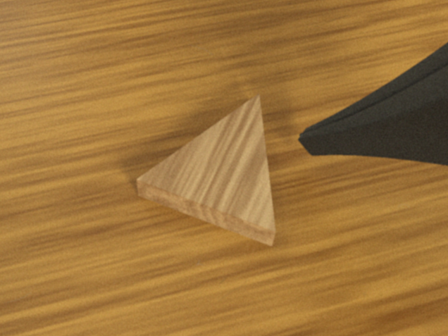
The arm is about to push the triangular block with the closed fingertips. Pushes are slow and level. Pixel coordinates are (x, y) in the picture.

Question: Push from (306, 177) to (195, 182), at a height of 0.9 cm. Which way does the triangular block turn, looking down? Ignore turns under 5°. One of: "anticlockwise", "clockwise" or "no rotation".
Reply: clockwise
